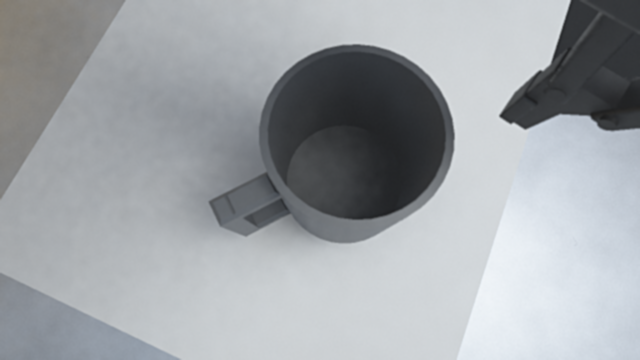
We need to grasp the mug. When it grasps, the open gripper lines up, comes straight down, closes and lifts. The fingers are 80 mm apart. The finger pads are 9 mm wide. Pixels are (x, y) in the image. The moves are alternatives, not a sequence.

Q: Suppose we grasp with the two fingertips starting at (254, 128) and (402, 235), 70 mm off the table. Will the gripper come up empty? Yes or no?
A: No

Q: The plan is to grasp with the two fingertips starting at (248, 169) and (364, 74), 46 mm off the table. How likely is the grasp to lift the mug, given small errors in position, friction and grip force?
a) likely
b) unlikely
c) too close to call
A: b

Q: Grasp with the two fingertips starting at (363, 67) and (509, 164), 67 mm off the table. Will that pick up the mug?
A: No

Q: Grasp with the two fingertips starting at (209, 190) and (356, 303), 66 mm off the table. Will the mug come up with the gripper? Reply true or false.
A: true

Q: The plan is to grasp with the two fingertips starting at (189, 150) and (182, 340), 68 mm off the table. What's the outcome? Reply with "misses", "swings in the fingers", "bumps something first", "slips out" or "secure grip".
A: misses

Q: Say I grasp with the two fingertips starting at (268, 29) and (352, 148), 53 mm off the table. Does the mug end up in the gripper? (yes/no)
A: yes
